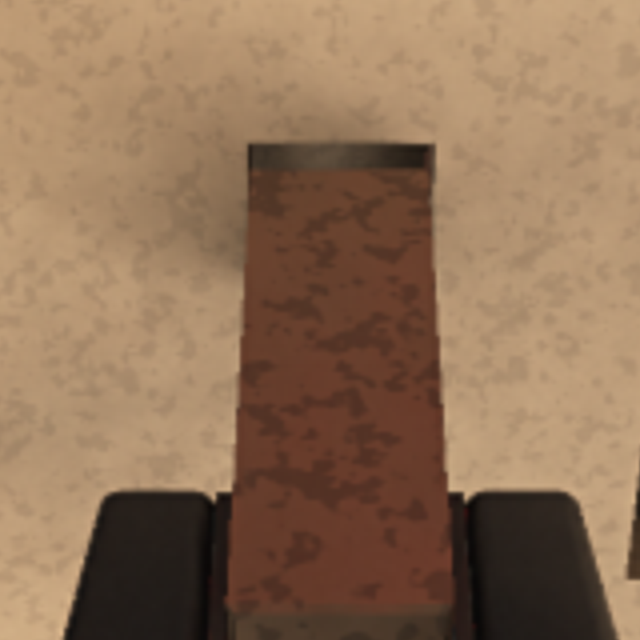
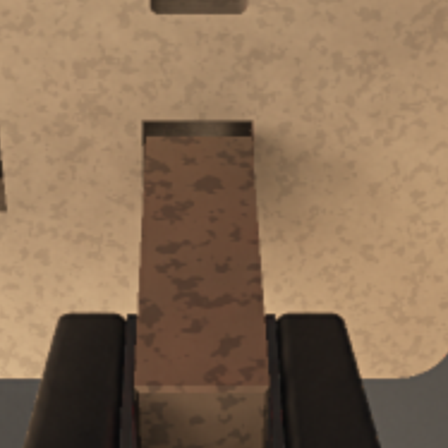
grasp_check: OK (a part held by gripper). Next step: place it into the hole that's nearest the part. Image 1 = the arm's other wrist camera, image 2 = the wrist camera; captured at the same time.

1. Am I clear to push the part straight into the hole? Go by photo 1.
Yes. It's lined up and straight, so slide it straight in.
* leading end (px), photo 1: [339, 239]
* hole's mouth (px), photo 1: [340, 220]
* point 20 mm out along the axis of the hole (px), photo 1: [341, 419]
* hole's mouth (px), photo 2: [198, 167]
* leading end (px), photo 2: [198, 177]
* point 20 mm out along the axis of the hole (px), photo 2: [198, 282]
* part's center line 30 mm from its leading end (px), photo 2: [200, 367]
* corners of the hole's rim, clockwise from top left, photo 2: [143, 121], [253, 121], [250, 210], [145, 210]
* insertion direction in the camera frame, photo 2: [0.00, -0.69, 0.72]
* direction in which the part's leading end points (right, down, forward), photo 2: [0.00, -0.69, 0.72]
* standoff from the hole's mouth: 2.1 mm
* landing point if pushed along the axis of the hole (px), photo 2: [198, 167]
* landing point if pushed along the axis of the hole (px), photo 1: [339, 220]
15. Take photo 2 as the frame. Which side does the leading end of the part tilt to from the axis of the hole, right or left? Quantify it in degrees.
left, 0.2°
